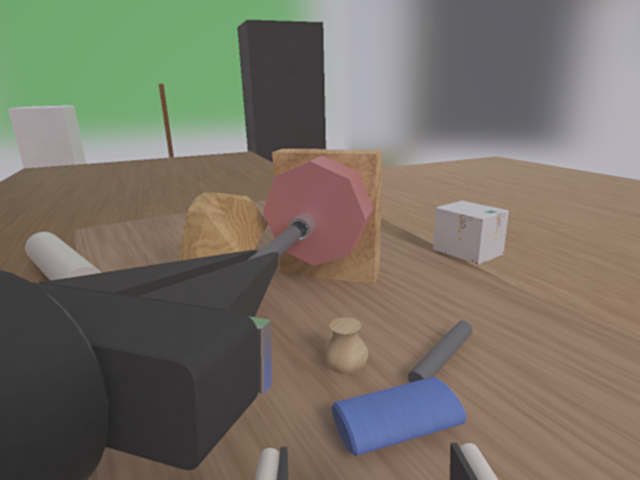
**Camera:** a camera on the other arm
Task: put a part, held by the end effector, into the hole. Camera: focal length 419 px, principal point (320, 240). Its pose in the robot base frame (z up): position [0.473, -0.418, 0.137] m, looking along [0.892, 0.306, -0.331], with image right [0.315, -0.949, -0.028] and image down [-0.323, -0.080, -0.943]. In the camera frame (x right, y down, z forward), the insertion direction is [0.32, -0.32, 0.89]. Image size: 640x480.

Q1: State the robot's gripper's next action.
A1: It's lined up and straight, so slide it straight in.

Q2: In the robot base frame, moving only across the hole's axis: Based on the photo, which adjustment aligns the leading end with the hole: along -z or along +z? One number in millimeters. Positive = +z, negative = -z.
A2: 0.0

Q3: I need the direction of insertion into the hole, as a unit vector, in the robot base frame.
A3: [1.00, 0.00, 0.00]

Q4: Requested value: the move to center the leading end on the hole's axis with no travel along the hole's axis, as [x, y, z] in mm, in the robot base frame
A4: [0.0, 0.0, 0.0]

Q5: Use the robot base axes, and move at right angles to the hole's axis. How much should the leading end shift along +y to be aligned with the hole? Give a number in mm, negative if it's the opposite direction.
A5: 0.0
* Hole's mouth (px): (298, 229)
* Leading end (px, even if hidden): (294, 233)
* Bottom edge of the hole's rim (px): (298, 238)
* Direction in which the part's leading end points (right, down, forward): [0.32, -0.32, 0.89]
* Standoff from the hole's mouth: 7.8 mm
